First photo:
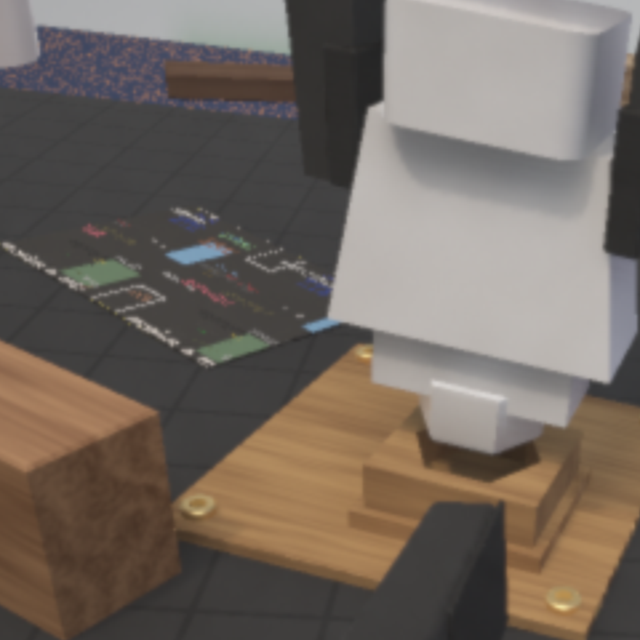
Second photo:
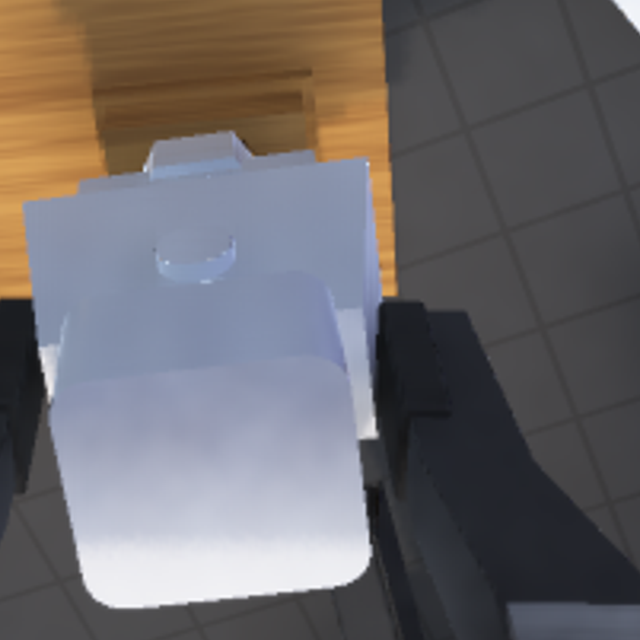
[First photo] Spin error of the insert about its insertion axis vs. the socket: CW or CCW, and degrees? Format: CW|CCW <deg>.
CCW 2
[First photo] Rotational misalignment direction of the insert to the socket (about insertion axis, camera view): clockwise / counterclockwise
counterclockwise
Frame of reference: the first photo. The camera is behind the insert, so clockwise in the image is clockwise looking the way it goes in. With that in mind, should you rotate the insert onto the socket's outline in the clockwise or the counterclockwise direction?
Rotate it in the clockwise direction.
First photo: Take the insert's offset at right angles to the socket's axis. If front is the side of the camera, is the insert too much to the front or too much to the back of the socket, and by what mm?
Too much to the back, 3.5 mm.
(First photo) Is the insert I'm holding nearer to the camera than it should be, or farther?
It's farther than it should be.
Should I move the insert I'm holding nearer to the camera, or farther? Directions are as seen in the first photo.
I should move it nearer.
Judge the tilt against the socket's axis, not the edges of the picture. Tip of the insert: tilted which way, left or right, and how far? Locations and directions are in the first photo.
2° to the left
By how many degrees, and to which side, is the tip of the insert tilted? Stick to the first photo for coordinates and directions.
2° to the left
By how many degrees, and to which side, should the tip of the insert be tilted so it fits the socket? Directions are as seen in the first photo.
2° to the right
